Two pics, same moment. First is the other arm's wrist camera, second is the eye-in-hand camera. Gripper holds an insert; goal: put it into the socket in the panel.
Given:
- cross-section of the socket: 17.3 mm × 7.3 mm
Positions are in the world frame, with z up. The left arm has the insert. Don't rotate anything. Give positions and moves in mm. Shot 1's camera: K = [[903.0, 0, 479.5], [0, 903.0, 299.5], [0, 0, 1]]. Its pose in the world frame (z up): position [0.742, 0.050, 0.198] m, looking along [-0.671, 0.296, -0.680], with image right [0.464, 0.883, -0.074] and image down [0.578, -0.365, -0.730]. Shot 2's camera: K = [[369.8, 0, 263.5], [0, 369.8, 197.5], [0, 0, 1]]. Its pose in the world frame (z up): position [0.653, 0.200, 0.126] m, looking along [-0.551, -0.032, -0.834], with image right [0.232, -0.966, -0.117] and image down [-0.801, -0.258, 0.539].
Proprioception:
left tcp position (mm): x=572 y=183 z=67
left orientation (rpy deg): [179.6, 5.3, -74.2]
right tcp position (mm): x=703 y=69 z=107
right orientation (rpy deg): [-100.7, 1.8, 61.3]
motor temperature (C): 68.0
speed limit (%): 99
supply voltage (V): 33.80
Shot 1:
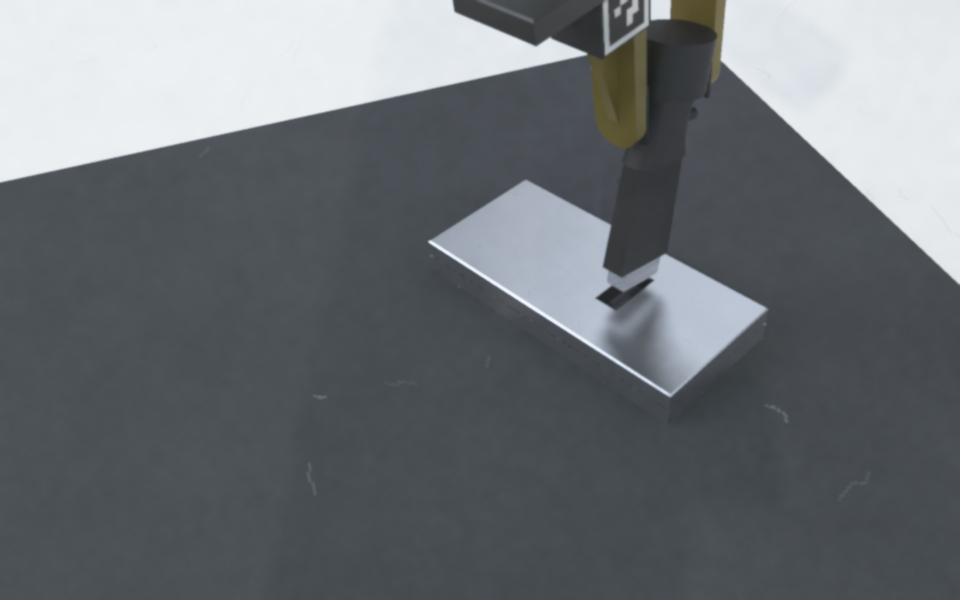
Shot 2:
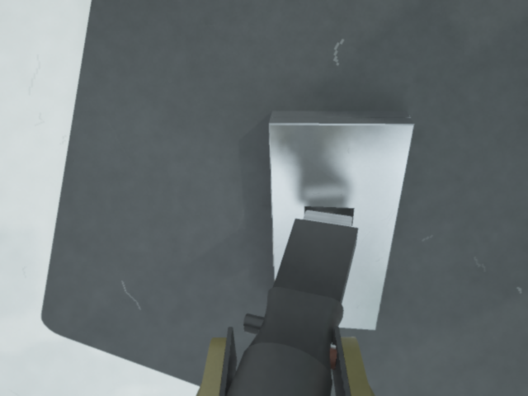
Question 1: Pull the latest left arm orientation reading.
[179.6, 5.3, -74.2]
